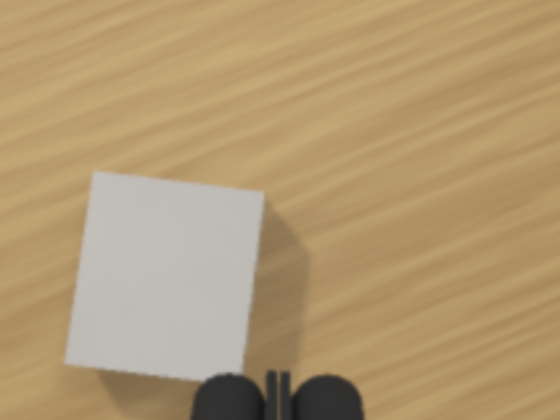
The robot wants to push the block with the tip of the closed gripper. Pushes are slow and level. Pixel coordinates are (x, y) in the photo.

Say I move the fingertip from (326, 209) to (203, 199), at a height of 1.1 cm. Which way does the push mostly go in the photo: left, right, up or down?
left

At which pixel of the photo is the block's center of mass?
(171, 276)

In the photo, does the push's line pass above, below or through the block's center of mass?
Above it

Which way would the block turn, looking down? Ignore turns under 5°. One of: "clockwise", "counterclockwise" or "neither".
counterclockwise
